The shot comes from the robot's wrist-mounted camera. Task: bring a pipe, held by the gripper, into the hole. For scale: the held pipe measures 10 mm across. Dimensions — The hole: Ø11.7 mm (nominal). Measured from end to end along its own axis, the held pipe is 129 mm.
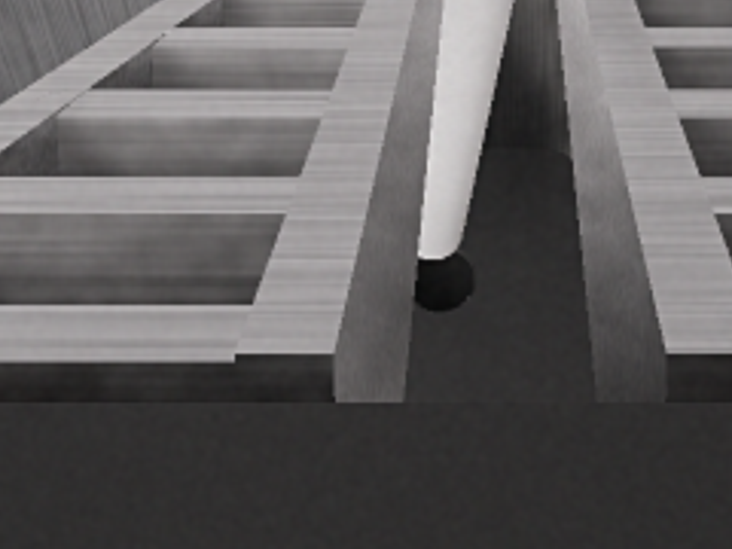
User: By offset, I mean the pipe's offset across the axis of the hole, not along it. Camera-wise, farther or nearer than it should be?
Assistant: Nearer
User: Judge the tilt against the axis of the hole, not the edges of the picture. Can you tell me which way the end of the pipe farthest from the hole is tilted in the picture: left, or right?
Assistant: Right
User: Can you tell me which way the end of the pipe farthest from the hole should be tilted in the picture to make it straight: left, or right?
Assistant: Left
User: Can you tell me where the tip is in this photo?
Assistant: [431, 230]
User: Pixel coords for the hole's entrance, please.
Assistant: [440, 277]
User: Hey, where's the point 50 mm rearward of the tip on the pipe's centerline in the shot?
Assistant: [464, 52]
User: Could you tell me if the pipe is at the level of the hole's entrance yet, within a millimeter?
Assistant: No
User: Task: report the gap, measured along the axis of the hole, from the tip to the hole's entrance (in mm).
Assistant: 18.7 mm
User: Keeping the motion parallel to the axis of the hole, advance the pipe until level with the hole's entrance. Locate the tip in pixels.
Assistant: [435, 291]
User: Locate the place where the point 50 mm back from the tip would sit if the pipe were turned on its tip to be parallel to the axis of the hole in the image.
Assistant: [419, 29]
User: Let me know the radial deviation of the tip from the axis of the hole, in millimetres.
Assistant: 2.7 mm
